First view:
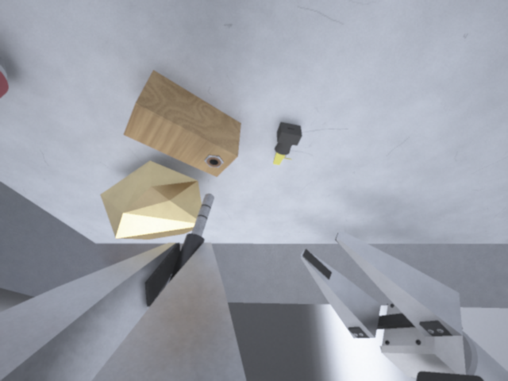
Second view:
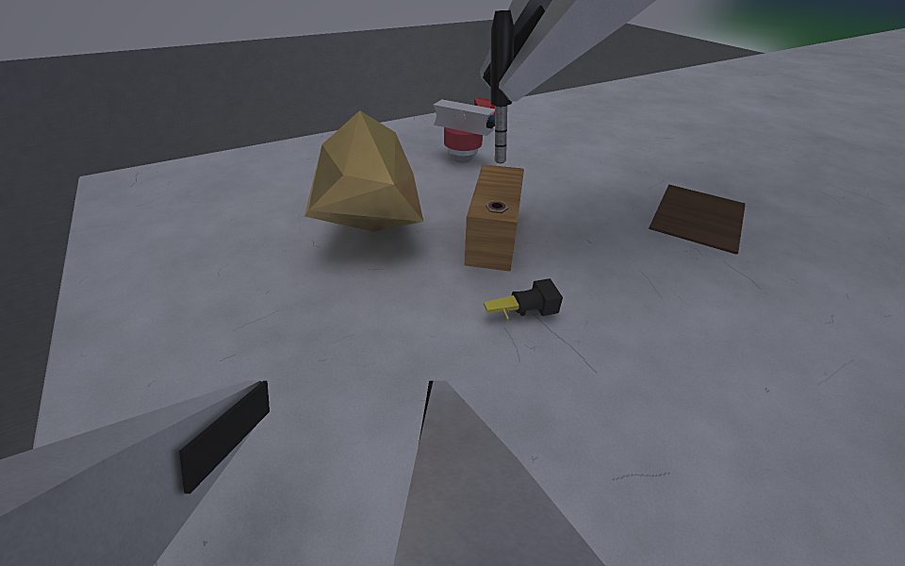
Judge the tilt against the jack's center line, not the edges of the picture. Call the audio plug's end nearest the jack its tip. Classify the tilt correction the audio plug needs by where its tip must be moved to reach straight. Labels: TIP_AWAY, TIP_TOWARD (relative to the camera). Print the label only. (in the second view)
TIP_AWAY
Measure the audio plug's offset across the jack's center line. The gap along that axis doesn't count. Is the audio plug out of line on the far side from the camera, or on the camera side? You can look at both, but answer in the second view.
On the camera side, 1 mm.
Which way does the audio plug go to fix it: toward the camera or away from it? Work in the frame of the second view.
Away from the camera, 1 mm.
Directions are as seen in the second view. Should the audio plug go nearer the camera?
No
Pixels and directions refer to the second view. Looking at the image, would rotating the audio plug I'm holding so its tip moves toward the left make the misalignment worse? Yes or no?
No
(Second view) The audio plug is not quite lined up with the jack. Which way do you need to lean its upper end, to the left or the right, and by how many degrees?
To the right, 4°
